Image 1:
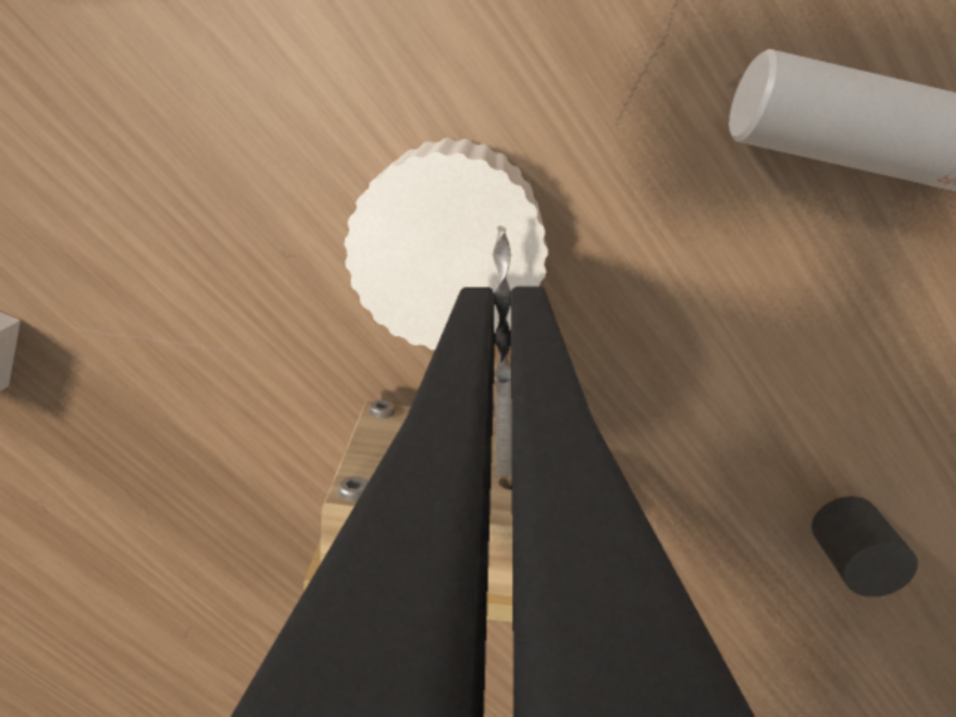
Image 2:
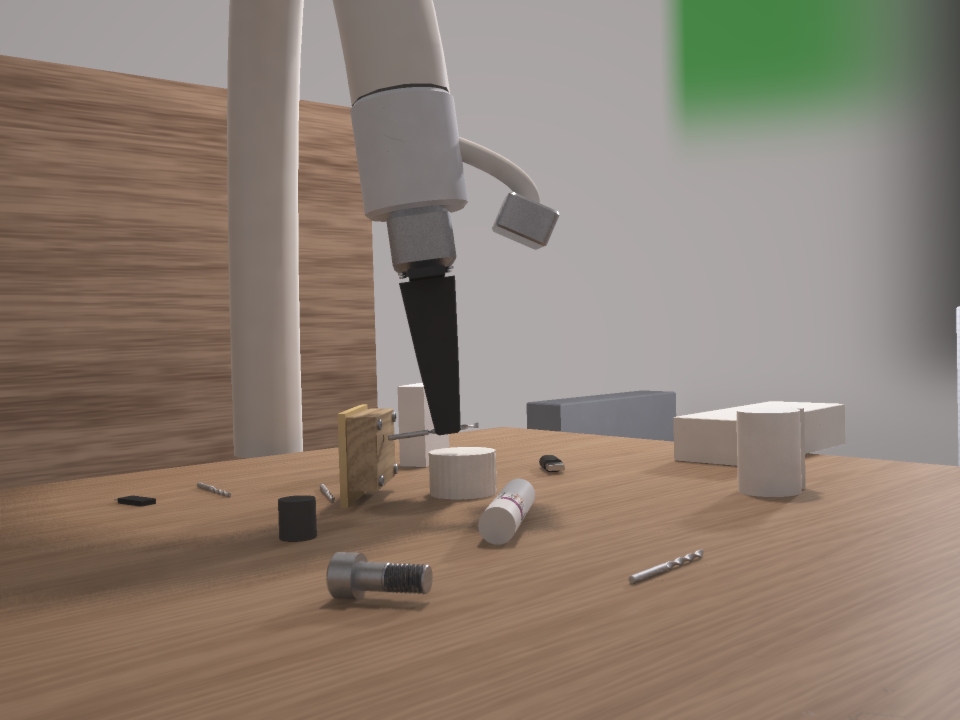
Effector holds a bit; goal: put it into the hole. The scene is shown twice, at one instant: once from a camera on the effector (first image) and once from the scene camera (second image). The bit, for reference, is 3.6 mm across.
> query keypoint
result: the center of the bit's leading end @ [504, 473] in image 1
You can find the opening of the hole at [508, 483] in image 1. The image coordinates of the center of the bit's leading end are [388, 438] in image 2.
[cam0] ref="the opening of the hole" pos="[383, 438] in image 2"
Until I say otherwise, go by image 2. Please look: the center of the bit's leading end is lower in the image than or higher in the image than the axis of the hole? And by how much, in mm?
higher, 0.2 mm

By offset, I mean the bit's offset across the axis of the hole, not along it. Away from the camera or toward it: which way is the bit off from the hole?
away

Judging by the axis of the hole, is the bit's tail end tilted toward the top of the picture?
yes

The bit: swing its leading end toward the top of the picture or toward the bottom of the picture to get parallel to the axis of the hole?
up

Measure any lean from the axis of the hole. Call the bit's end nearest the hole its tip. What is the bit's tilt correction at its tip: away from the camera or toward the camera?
The tip needs 8° away from the camera.

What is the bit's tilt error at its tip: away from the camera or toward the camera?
The tip is off by 8° toward the camera.

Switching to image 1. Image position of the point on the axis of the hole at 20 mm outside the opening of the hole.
[521, 408]

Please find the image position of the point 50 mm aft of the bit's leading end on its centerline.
[502, 272]

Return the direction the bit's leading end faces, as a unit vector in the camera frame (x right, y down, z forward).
[0.03, 0.86, 0.51]

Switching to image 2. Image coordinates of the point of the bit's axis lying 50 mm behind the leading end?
[465, 426]

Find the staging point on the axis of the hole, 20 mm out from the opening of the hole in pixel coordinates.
[414, 437]

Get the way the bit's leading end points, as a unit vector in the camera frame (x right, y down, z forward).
[-0.99, 0.14, -0.06]

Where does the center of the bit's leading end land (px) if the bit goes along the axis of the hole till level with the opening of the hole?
[383, 438]

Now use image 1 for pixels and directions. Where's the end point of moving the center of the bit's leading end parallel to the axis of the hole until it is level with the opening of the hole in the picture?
[502, 482]
